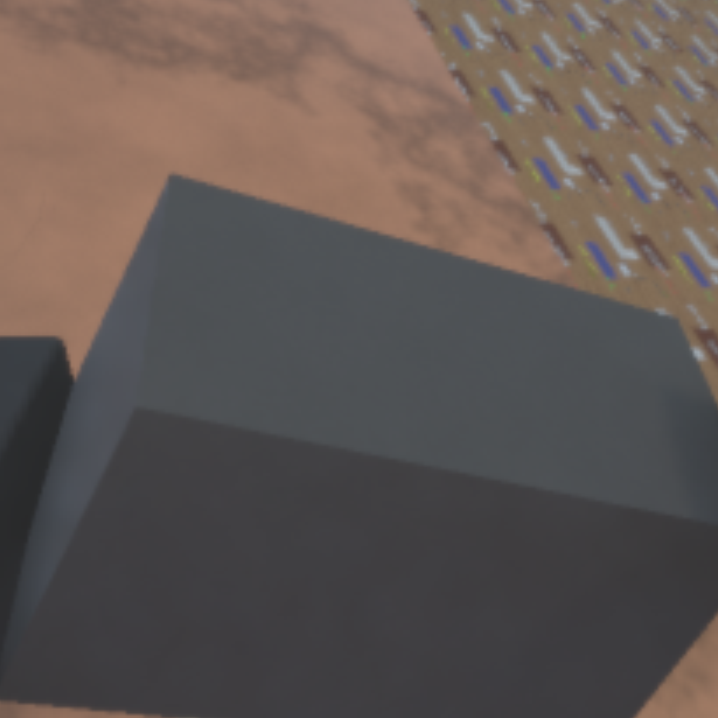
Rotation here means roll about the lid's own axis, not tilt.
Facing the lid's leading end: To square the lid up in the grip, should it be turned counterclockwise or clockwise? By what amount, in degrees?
clockwise, 28°
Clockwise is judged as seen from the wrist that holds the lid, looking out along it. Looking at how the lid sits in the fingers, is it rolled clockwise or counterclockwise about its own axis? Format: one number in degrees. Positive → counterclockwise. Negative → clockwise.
-28
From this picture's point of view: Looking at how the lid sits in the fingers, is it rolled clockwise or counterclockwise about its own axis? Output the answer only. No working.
clockwise
